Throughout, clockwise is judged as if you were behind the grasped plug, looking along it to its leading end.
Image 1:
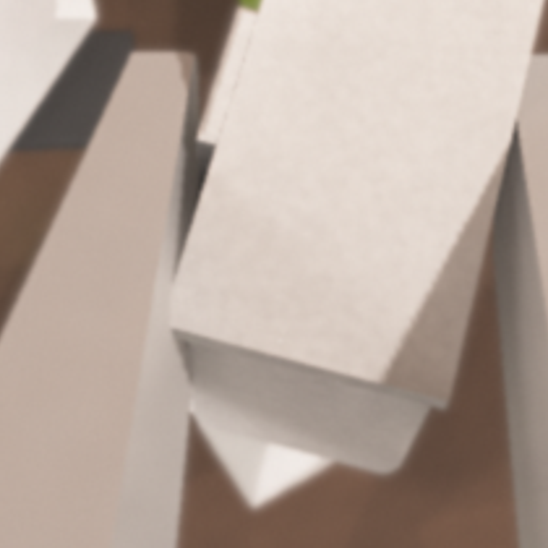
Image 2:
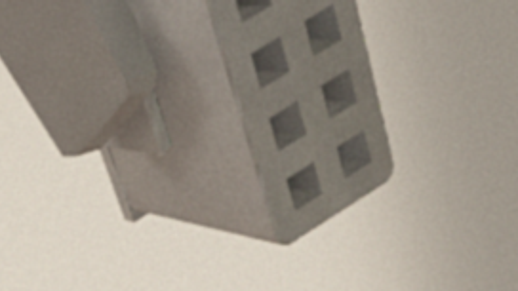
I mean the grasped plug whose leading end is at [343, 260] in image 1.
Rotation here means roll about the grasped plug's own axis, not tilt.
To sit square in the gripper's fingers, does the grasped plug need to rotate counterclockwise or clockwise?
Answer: Counterclockwise
